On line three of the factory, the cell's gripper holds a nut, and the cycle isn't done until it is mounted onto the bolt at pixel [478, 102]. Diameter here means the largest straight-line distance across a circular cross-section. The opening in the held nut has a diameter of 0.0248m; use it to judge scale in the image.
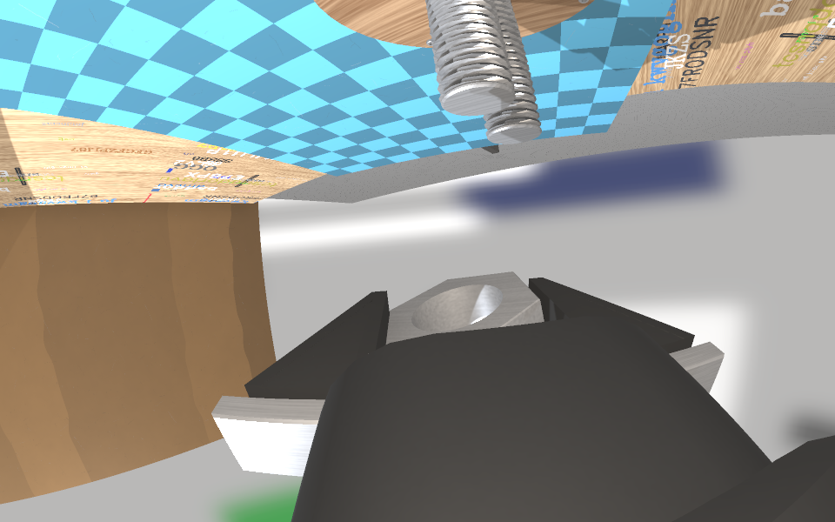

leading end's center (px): (456, 305)
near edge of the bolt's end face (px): (478, 87)
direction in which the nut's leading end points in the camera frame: [-0.31, -0.92, -0.26]
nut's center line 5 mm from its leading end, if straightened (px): (458, 324)
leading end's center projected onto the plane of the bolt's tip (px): (433, 93)

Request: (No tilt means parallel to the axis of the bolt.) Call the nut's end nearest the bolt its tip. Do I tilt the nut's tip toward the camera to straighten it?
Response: No.

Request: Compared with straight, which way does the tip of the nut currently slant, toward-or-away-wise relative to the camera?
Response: Toward the camera

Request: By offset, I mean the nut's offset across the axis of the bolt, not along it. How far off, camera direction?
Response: 10.5 mm too close to the camera.

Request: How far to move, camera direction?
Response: 10.5 mm away from the camera.

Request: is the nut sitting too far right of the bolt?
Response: no

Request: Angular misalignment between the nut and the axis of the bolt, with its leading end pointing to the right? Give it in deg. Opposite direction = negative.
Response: -10
